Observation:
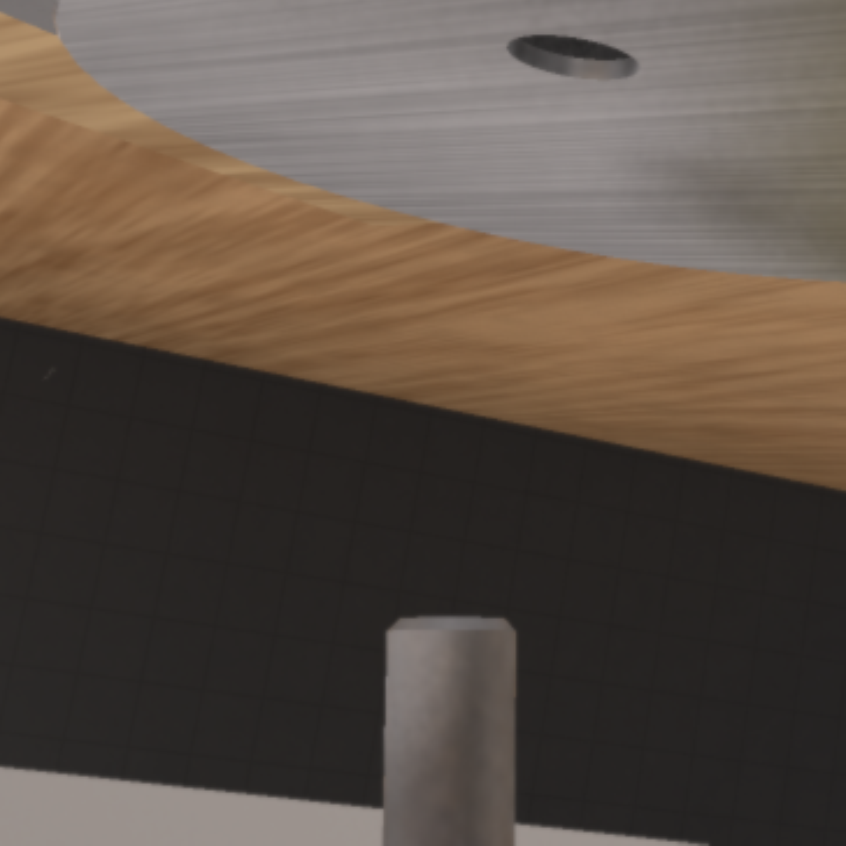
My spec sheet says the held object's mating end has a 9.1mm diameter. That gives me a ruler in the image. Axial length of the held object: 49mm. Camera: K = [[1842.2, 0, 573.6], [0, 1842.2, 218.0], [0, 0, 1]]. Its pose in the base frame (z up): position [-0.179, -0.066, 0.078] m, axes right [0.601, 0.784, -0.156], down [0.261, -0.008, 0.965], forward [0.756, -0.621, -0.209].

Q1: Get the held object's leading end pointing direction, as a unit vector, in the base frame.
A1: [-0.08, -0.14, -0.99]

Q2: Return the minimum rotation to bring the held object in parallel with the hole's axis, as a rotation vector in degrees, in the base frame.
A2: [8, -4, 0]

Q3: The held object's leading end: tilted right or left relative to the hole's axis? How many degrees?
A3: Left, 9°

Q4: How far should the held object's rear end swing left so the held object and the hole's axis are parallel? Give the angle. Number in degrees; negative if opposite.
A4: 9

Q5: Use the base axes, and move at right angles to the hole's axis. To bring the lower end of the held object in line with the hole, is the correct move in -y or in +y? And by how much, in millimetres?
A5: +y, 3.1 mm

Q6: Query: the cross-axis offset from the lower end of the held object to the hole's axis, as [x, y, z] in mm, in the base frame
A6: [-0.5, 3.1, 0.0]

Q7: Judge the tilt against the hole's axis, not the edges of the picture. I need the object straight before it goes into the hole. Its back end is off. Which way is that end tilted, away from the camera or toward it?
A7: Toward the camera.

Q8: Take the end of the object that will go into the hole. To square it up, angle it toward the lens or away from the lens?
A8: Toward the lens

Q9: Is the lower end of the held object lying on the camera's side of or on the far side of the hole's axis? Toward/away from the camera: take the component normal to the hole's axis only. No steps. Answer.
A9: Far side

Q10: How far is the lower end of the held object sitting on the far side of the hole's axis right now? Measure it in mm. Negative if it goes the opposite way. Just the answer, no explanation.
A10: 2.4

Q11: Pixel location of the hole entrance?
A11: (573, 58)

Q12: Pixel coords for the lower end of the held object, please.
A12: (451, 618)

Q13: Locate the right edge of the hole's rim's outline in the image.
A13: (639, 69)

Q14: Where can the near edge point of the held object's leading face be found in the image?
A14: (451, 617)

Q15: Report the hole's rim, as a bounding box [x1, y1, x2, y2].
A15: [507, 35, 639, 79]

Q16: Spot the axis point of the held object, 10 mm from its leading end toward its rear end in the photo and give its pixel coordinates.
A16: (449, 765)

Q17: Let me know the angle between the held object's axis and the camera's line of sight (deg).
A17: 89°

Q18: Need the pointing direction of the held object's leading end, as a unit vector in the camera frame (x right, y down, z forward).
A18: [0.00, -0.97, 0.24]

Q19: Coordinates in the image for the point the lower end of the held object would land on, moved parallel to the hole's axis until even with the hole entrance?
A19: (545, 62)

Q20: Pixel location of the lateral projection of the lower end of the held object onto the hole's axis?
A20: (480, 623)

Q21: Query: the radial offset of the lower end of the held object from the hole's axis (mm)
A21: 3.1 mm
